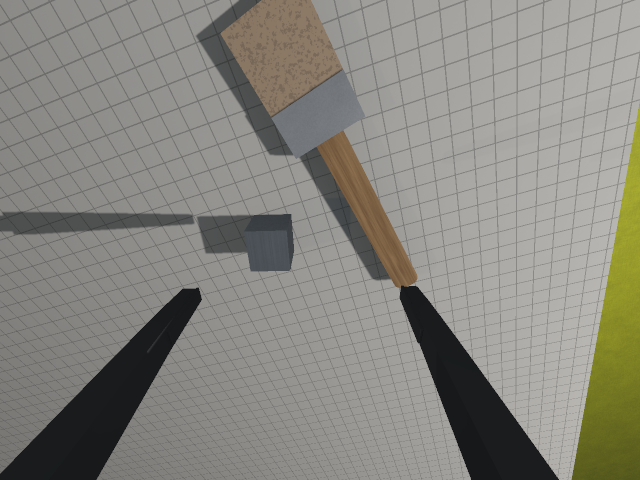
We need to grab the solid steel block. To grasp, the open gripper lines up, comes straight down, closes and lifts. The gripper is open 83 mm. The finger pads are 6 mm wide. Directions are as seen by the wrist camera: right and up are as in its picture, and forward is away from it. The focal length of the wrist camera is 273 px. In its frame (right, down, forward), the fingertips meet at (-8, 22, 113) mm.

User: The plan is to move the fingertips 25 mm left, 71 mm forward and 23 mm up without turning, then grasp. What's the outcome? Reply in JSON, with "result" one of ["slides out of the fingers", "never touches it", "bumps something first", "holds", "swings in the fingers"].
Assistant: {"result": "holds"}

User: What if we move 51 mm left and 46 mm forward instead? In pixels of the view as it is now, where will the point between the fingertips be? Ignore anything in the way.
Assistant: (219, 277)

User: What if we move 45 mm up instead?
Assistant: (299, 184)

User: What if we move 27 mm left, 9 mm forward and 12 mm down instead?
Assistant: (242, 315)

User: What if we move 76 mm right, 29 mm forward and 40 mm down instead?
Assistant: (450, 358)

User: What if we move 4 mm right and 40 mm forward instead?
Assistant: (311, 278)

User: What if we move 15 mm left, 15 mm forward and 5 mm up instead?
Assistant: (269, 276)

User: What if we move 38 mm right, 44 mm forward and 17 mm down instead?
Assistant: (371, 307)
